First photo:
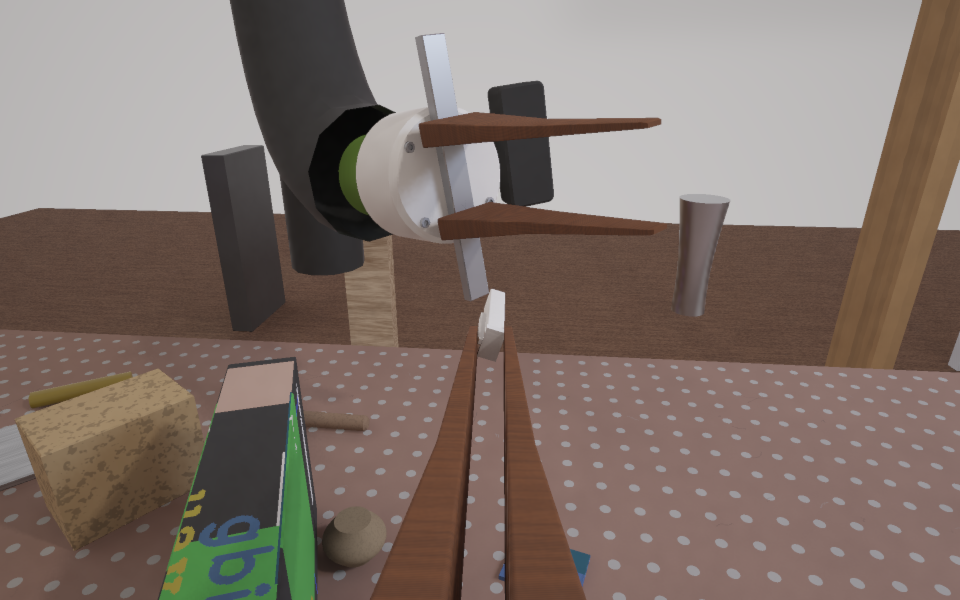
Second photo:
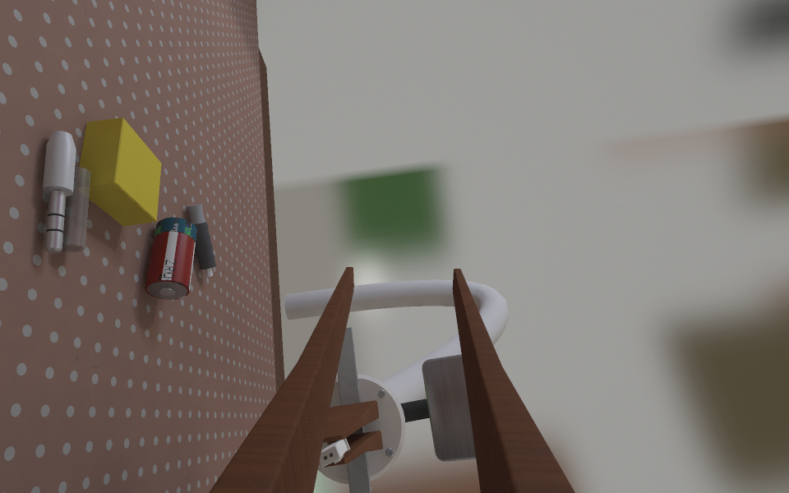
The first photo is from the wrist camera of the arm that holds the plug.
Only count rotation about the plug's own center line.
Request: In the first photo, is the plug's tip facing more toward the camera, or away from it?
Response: away
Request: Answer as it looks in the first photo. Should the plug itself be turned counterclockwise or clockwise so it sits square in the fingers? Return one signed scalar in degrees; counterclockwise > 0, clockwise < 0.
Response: 17.0
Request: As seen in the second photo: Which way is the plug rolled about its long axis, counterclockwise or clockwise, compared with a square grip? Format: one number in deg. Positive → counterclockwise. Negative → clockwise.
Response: 17.0
